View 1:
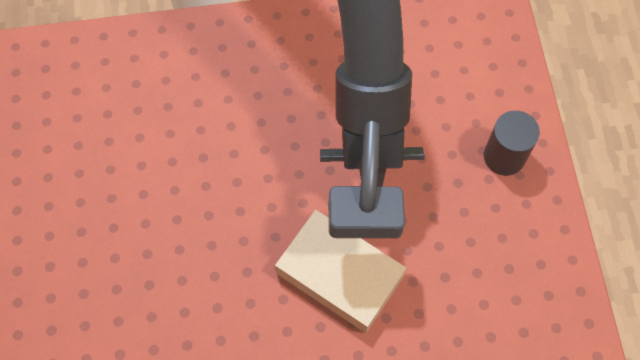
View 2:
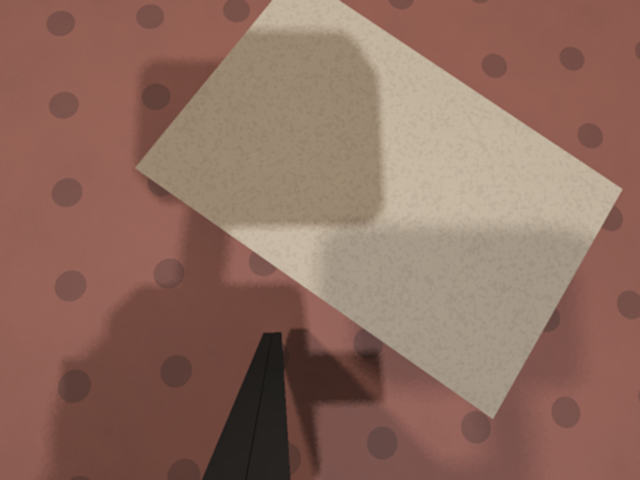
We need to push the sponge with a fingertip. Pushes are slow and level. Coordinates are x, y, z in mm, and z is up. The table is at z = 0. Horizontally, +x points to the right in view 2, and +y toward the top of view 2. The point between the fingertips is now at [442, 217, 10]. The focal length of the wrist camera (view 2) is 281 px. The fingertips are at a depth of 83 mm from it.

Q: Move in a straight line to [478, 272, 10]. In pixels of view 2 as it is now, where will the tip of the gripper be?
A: [391, 164]

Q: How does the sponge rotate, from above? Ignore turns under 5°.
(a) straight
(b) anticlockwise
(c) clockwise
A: a

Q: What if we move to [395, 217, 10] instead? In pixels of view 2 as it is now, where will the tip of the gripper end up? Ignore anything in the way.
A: [110, 346]

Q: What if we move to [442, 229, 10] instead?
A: [275, 301]
